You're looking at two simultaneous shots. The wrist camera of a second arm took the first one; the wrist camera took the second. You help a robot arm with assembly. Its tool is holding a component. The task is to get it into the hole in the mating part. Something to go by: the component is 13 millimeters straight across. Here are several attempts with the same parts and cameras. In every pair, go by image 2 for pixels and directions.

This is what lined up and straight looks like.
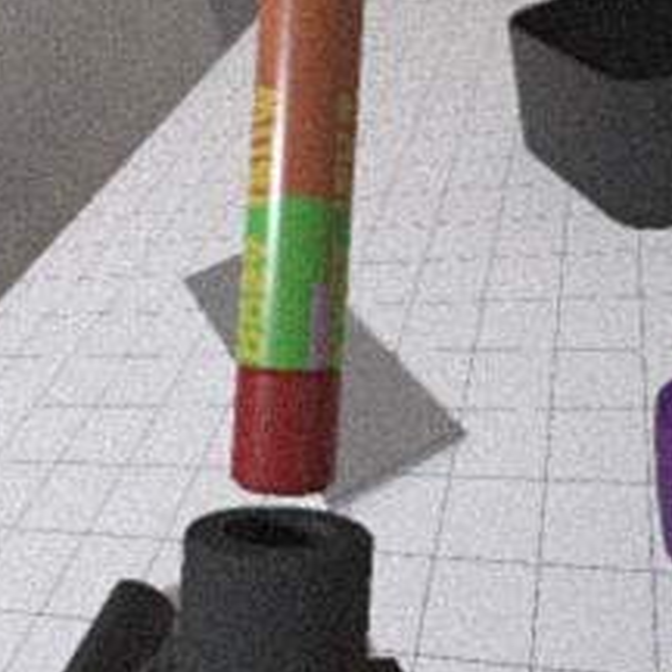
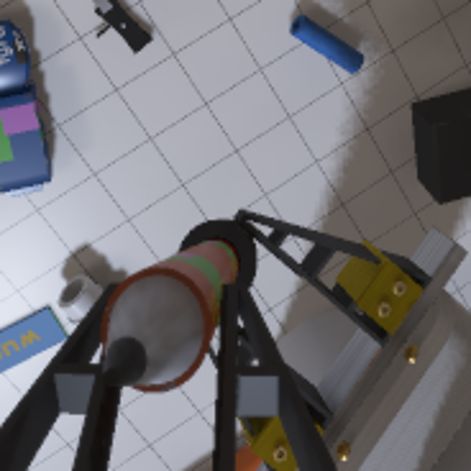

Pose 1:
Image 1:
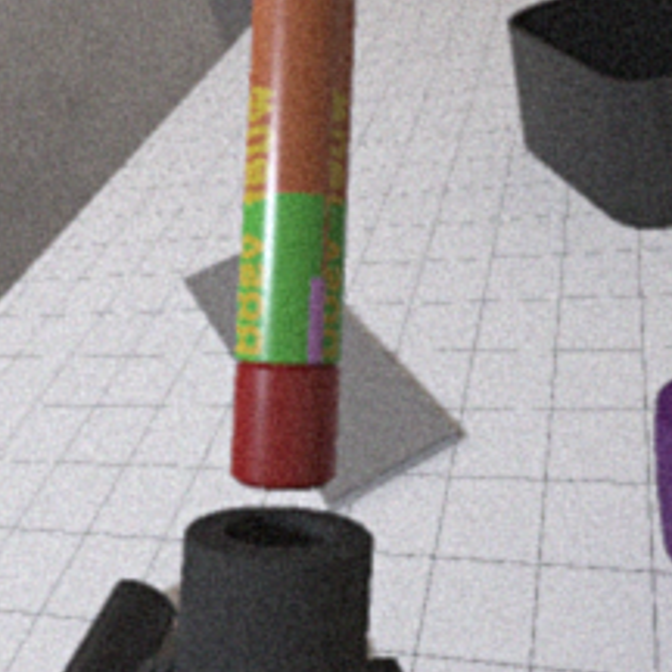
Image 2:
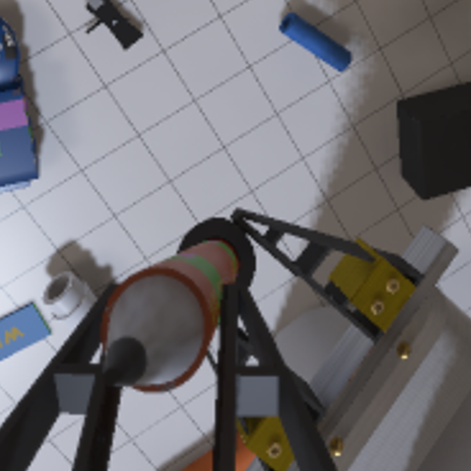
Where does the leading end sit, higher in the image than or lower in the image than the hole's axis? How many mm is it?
0 mm

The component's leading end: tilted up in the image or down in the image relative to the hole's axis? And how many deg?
1° down
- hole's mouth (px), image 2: (215, 262)
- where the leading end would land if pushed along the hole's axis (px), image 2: (215, 262)

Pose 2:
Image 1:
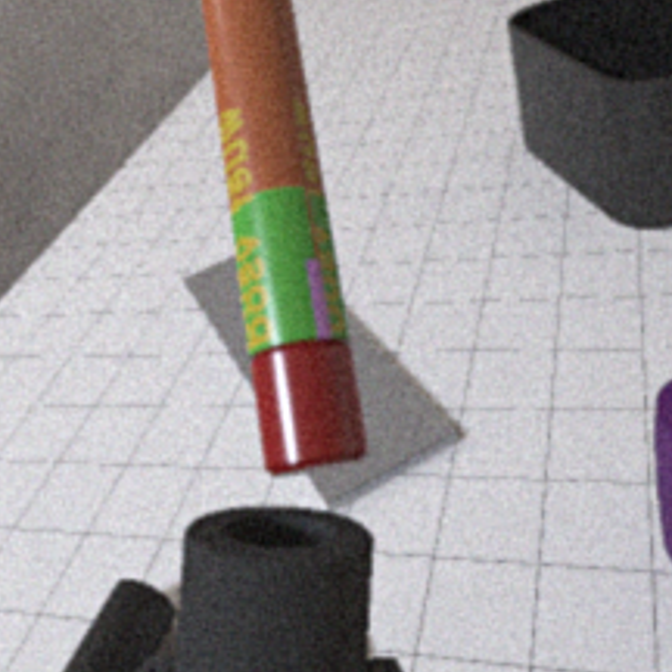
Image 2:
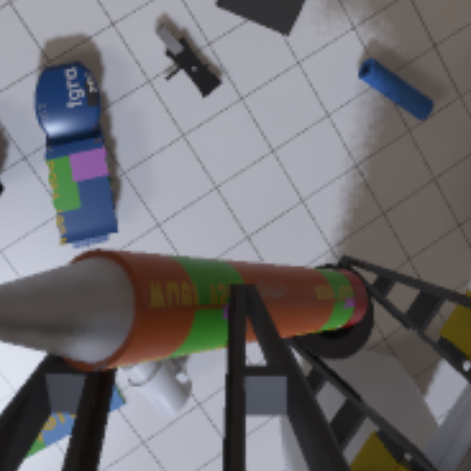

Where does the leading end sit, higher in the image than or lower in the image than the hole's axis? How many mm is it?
3 mm higher

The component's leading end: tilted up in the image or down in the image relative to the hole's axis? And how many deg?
0°
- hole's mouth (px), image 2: (331, 310)
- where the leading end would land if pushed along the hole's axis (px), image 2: (341, 297)

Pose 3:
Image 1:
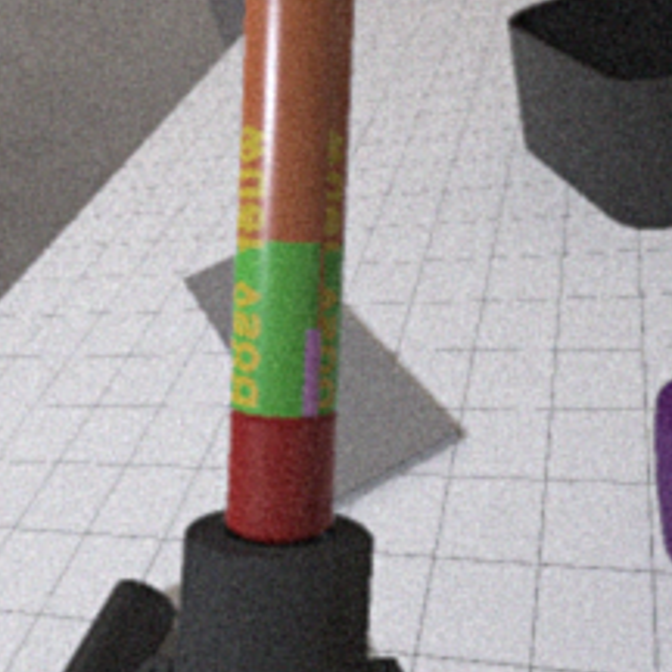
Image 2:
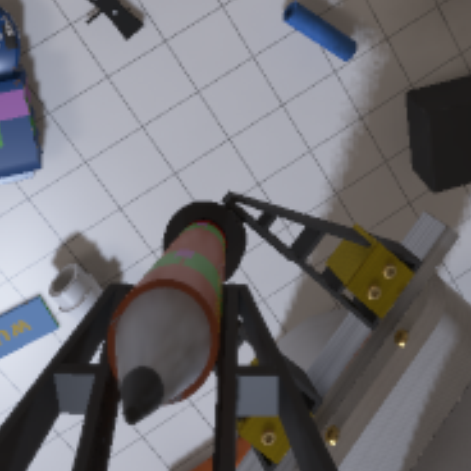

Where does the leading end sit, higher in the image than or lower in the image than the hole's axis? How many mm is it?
0 mm

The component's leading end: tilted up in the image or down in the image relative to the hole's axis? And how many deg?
3° up
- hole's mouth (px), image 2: (203, 244)
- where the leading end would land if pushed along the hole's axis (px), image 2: (202, 244)
